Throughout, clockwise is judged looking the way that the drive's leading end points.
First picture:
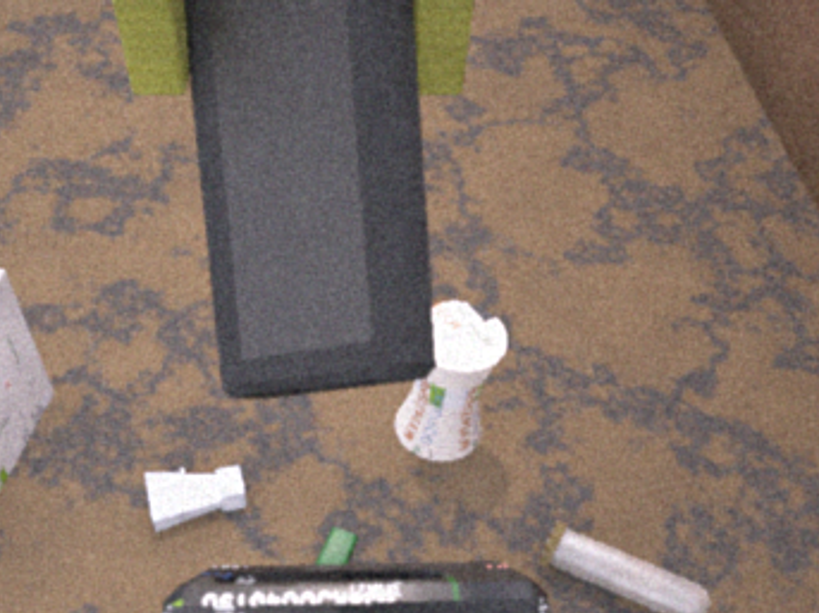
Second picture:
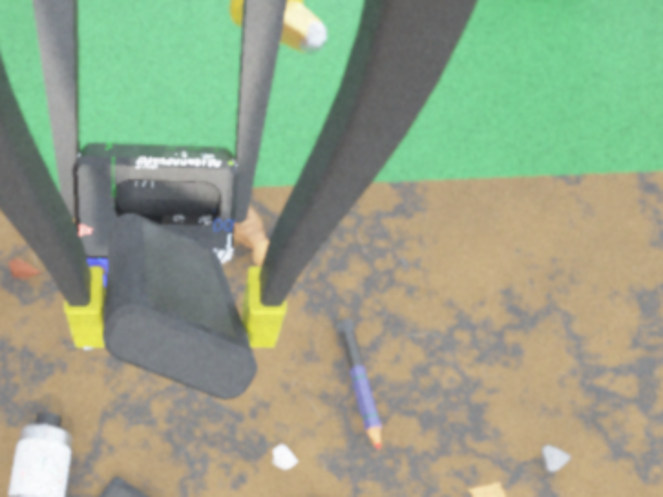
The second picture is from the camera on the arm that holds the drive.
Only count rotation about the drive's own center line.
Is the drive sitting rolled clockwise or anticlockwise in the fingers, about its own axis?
Clockwise
